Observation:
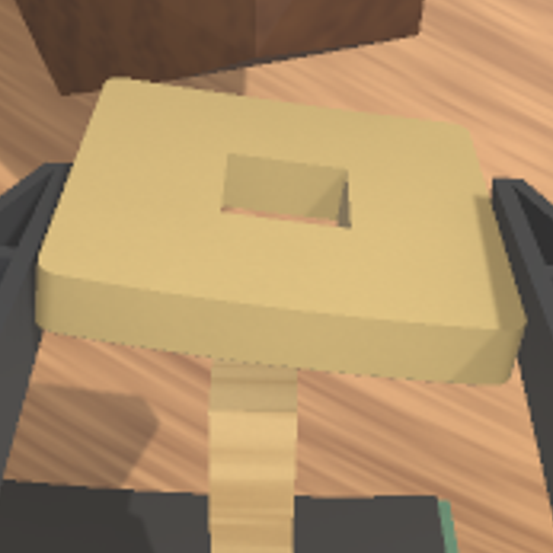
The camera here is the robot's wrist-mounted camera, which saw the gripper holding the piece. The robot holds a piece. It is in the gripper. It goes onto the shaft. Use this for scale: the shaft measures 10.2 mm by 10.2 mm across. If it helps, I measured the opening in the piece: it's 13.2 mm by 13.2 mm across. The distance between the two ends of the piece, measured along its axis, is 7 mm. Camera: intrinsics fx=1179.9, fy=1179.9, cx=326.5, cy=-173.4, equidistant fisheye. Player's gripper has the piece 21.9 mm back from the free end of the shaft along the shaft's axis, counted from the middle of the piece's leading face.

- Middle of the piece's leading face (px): (277, 243)
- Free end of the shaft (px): (253, 384)
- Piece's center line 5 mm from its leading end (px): (284, 204)
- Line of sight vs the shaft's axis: 51°
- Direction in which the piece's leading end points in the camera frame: [-0.15, 0.97, 0.19]
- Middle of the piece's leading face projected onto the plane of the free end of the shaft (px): (273, 397)
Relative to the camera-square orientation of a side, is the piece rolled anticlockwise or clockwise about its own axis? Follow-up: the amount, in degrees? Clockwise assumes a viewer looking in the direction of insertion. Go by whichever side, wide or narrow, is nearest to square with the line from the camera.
4° anticlockwise
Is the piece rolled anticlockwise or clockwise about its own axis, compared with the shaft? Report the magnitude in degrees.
1° clockwise
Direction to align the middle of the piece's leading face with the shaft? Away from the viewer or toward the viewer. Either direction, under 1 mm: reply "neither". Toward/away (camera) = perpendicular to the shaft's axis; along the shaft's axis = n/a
Away
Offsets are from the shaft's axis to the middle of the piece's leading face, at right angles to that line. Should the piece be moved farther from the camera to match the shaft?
Yes
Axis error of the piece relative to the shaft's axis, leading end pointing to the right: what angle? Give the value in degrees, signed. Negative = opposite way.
-6
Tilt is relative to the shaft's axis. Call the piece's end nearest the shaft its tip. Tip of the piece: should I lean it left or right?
Right.
